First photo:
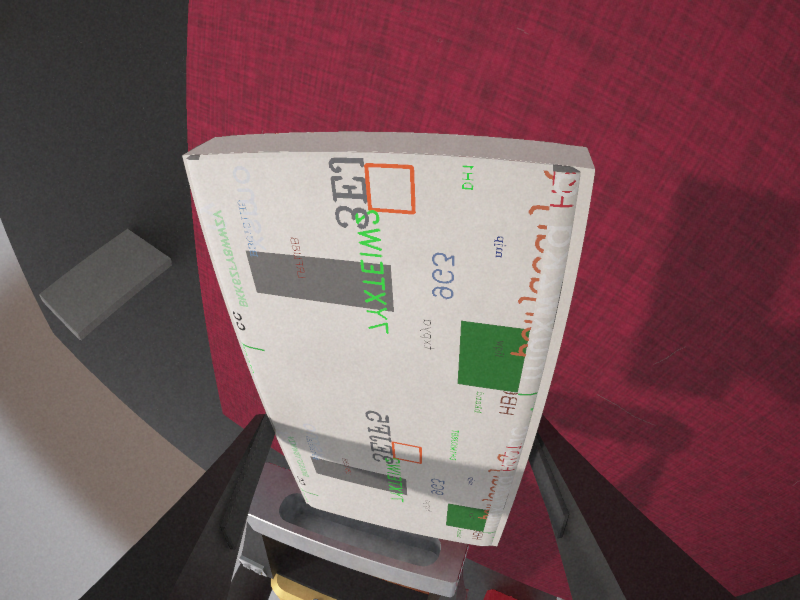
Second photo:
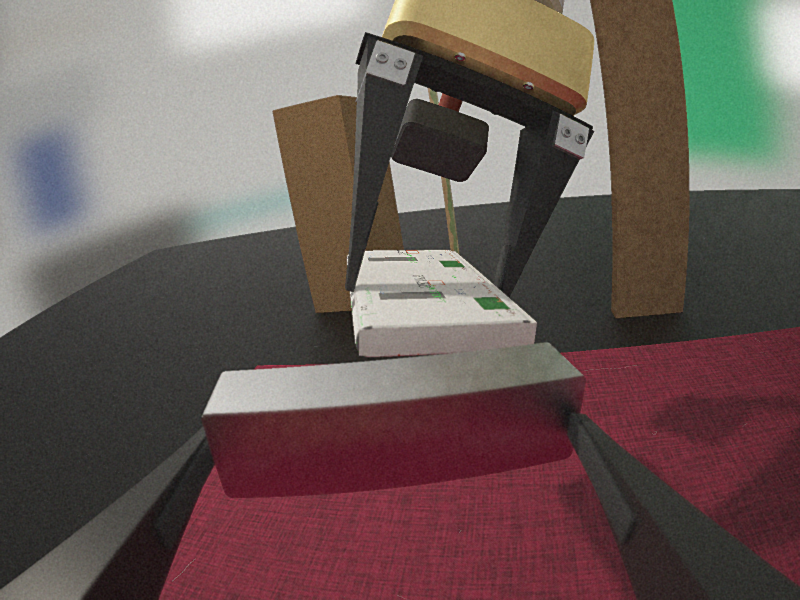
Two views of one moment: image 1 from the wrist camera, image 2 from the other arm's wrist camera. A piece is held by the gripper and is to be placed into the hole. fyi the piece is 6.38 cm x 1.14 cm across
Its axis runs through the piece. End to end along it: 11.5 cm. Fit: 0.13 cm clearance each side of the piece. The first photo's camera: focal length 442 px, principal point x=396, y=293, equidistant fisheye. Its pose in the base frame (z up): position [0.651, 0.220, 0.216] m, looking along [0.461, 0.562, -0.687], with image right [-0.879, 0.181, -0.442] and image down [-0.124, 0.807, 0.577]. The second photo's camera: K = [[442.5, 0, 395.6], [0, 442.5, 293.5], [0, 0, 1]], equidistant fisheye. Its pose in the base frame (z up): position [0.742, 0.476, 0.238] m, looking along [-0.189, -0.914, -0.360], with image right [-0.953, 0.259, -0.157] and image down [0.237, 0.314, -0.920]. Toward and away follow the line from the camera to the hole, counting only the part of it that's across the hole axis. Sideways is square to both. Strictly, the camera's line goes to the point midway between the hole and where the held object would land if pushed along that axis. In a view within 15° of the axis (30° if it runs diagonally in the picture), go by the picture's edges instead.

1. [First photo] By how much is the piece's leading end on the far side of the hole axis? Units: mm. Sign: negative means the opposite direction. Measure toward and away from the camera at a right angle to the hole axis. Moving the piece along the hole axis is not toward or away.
-11
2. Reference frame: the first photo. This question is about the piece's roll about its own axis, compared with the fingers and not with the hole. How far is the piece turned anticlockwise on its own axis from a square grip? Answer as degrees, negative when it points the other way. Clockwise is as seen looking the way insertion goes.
-17
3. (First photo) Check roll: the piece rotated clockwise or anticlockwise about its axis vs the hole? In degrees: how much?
Anticlockwise, 3 deg
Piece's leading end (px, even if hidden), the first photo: x=400, y=514
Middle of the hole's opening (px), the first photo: x=356, y=529
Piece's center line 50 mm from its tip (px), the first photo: x=390, y=423
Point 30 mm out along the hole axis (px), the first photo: x=344, y=494
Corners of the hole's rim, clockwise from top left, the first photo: x=289, y=489, x=444, y=537, x=433, y=569, x=274, y=516
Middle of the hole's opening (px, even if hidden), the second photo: x=406, y=391
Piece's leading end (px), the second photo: x=450, y=339
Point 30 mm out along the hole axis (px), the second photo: x=392, y=346
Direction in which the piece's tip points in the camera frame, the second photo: [0.13, 0.31, -0.94]
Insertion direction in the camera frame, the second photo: [0.13, 0.31, -0.94]
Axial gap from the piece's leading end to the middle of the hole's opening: 29 mm
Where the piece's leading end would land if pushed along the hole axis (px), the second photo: x=475, y=380
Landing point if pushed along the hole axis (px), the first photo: x=403, y=546
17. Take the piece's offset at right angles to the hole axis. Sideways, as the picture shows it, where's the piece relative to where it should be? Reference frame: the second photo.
Too far right
